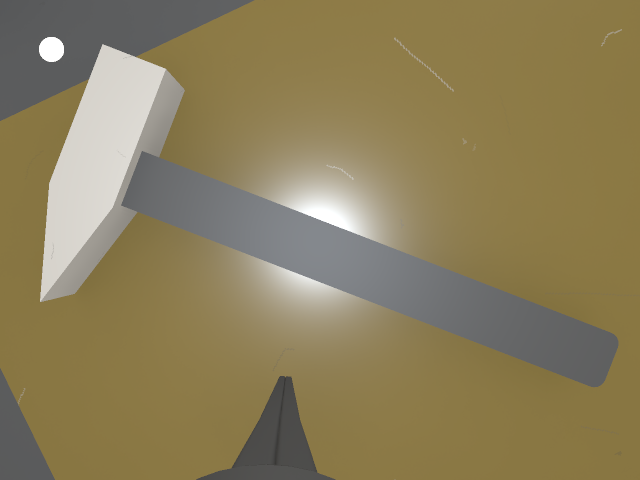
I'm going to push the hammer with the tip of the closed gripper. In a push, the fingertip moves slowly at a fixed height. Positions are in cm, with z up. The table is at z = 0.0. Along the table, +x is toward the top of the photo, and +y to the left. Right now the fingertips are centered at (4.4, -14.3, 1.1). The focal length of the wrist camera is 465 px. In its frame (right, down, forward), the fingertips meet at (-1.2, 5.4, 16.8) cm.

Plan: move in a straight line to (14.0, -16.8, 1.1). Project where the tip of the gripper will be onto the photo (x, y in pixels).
(355, 123)

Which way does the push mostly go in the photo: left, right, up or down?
up

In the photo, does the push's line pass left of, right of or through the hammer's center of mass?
Right of it

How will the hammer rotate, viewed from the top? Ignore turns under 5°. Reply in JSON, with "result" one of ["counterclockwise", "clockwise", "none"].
{"result": "counterclockwise"}
